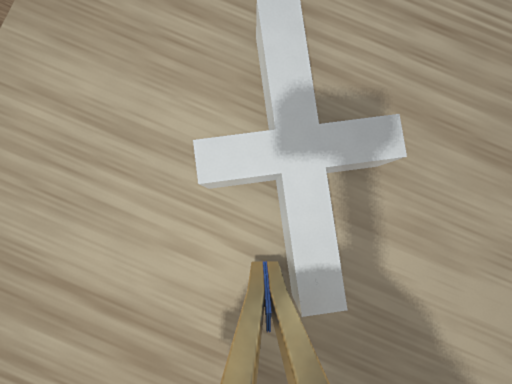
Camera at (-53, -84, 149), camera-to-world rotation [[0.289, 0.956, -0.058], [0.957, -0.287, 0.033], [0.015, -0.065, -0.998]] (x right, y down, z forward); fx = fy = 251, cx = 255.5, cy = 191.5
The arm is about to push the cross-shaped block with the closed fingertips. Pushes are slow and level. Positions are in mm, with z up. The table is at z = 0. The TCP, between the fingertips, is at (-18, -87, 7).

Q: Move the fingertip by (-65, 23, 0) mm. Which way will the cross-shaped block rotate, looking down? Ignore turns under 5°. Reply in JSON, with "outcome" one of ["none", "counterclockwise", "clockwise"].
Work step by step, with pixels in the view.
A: The push goes from (264, 269) to (270, 147).
In the view, it goes mostly up.
The center of mass is at (295, 154).
The push's line passes left of the center of mass.
Pushing up, left of the center of mass, turns it clockwise.
Answer: {"outcome": "clockwise"}
